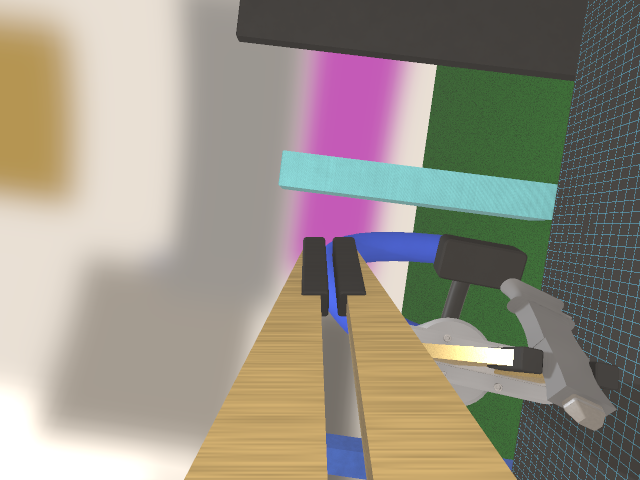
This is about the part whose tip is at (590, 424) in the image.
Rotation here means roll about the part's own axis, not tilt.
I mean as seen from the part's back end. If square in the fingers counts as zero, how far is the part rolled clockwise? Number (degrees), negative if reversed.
-17.3

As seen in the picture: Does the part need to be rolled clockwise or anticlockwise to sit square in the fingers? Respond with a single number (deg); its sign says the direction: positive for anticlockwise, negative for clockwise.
17.3

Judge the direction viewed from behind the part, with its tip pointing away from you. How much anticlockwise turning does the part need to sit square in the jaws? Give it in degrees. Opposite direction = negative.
-17.3

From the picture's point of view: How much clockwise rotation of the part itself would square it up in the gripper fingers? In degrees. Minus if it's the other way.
-17.3
